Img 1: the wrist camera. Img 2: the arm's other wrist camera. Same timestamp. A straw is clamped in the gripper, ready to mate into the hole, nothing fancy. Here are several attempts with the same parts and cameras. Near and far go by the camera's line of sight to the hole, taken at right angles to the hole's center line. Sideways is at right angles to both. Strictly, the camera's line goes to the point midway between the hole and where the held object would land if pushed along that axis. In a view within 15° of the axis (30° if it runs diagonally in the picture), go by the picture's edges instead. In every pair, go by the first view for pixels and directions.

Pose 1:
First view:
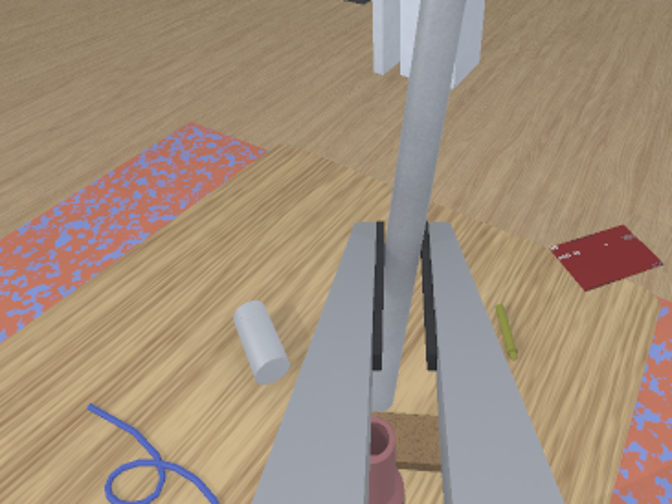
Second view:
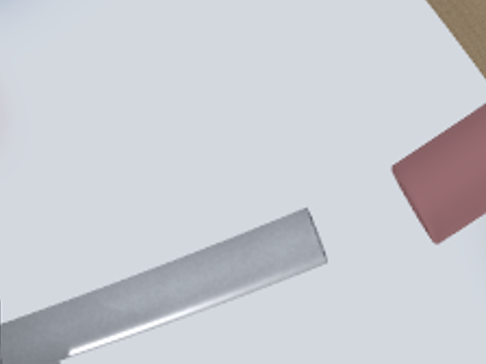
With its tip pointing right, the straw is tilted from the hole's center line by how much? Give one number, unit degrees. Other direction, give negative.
-7
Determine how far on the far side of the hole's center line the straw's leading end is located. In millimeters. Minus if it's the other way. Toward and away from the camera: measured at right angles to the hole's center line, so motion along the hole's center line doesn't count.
4.4
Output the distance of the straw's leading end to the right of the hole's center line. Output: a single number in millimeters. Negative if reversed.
2.2

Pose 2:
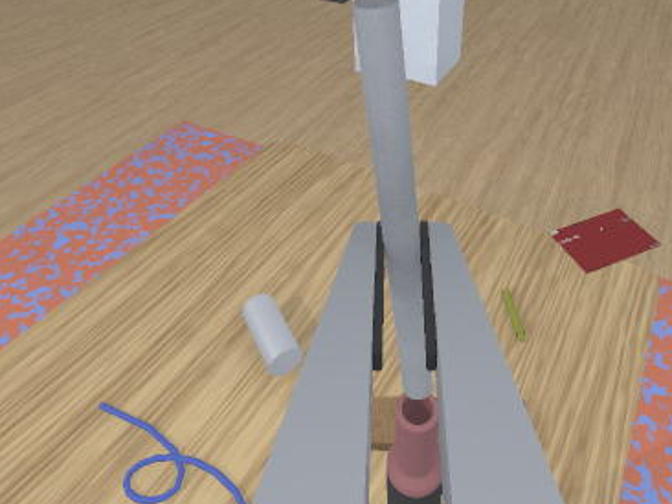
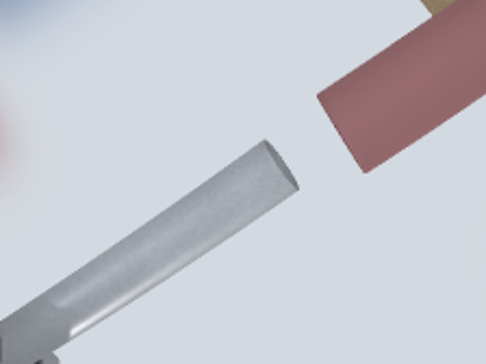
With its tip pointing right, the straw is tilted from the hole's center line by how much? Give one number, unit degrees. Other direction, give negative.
5
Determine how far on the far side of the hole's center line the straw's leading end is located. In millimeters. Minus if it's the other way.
1.9
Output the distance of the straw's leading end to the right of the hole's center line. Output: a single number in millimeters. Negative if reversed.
-0.2

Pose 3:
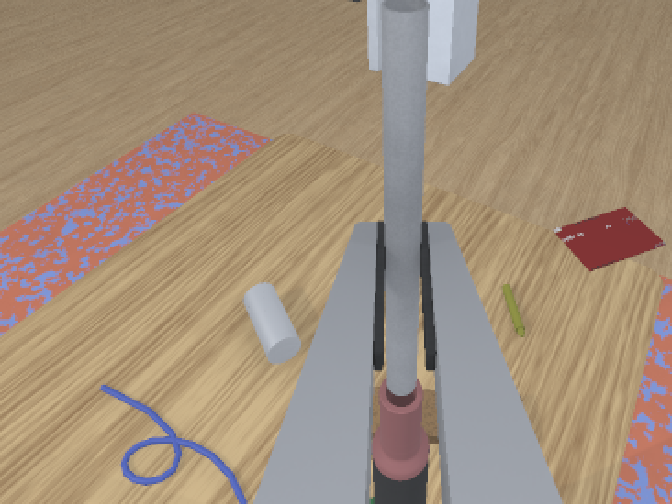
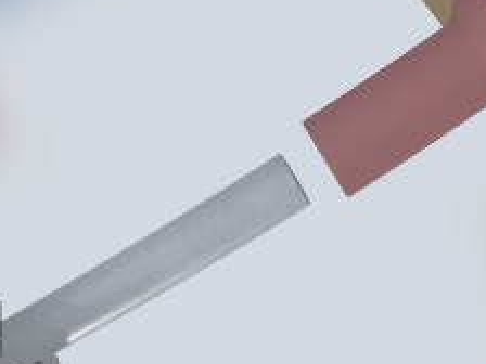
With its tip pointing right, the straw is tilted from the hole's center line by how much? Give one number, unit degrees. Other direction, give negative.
0
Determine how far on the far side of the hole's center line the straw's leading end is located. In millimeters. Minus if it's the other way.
0.0
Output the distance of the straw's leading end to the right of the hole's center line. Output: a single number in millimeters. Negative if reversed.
0.0

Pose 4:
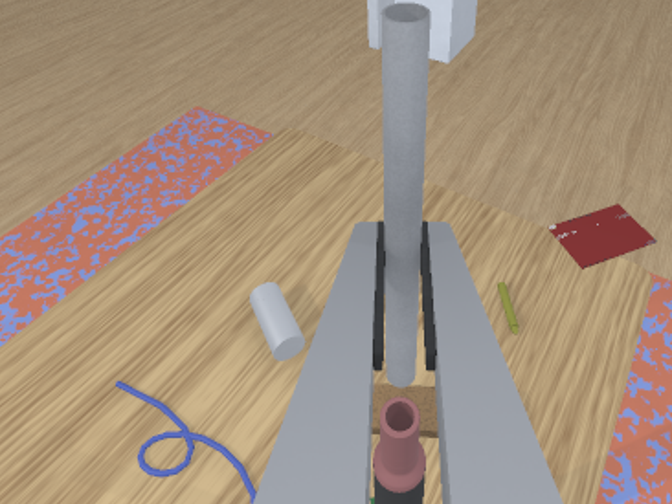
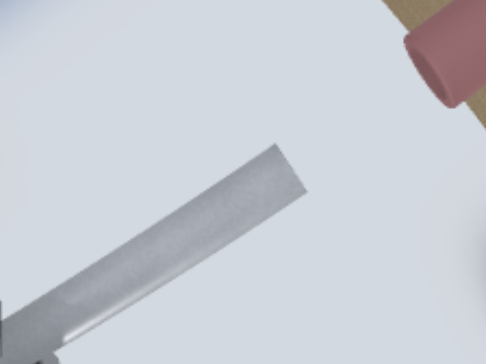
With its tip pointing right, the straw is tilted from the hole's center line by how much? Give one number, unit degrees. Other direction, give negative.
0
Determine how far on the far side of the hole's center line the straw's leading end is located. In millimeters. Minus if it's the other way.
0.2
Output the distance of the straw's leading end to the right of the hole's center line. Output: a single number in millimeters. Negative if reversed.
0.2

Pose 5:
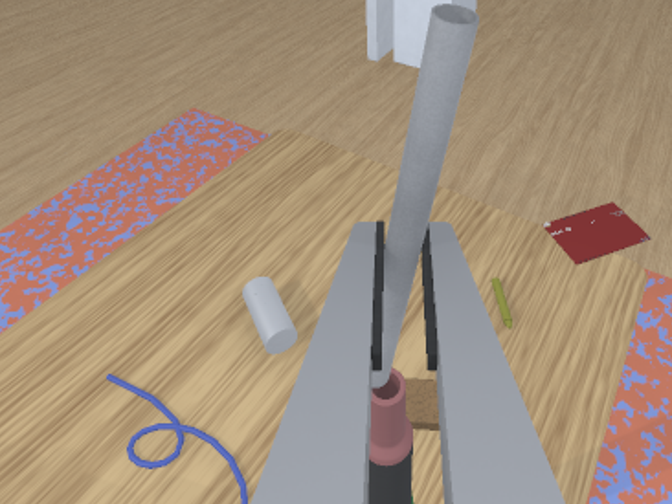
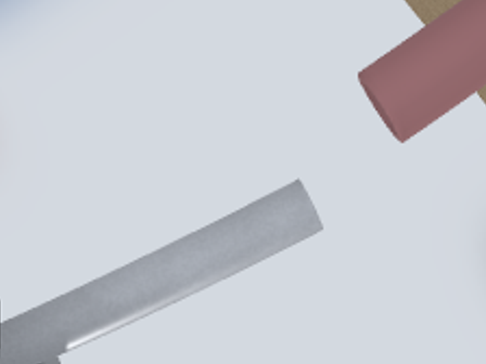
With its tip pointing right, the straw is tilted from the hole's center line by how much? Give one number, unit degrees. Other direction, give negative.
-8
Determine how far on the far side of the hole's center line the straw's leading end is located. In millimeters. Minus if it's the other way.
-7.5
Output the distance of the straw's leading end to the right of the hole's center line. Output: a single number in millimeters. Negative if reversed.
-4.0

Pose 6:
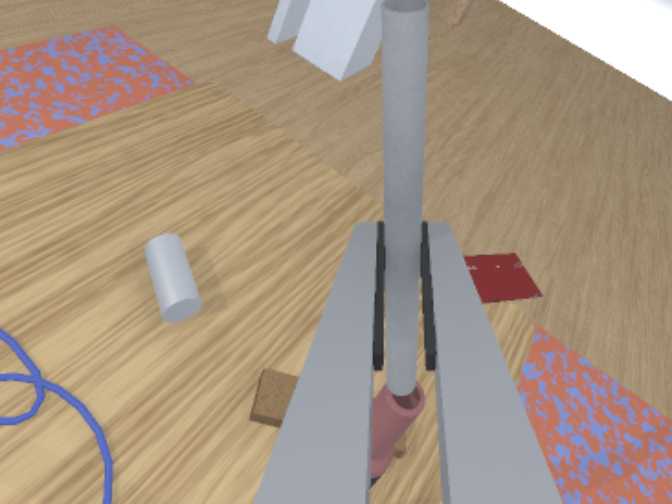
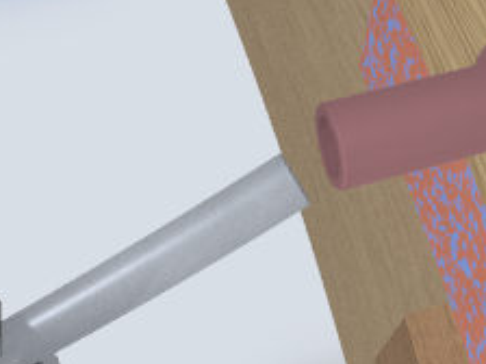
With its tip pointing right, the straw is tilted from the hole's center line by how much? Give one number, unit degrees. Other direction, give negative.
19
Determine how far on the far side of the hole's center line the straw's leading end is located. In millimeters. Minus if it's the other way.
-2.8
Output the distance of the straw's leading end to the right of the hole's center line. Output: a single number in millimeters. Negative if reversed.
-3.8
